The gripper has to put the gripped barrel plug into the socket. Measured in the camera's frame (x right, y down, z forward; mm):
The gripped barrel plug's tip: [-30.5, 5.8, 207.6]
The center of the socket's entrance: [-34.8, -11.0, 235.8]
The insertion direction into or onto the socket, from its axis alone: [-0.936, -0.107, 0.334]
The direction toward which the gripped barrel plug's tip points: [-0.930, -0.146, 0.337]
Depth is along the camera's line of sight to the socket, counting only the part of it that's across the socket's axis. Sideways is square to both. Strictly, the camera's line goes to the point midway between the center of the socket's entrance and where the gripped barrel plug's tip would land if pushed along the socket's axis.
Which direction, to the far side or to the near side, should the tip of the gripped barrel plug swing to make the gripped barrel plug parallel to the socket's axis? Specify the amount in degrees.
0 deg

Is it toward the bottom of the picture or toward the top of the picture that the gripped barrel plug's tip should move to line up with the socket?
up

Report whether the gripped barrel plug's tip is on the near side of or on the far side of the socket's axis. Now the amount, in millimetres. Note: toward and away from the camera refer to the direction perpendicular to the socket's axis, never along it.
24.4 mm to the near side

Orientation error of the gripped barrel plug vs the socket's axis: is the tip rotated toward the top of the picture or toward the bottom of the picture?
up
